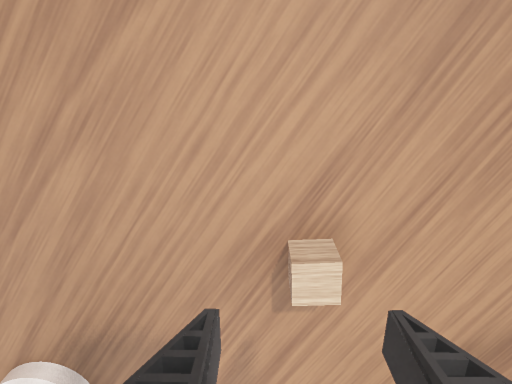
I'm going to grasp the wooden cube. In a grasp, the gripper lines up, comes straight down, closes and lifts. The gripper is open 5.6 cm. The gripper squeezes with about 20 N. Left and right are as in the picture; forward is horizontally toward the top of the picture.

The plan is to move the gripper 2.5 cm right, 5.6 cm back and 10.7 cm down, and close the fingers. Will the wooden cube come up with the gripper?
Yes.

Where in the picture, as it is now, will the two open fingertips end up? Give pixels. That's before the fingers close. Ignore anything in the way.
[276, 284] and [356, 284]

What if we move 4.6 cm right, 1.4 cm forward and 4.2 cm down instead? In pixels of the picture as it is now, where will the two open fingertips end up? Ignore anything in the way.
[331, 236] and [458, 237]

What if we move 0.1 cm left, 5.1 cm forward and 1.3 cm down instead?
[215, 176] and [386, 176]

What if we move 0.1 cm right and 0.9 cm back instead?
[224, 350] and [384, 352]

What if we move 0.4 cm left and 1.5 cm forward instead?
[207, 292] and [379, 293]

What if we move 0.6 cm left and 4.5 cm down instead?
[219, 260] and [338, 261]

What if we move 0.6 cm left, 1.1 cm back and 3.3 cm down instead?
[216, 297] and [341, 298]

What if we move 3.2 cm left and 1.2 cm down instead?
[139, 306] and [287, 307]
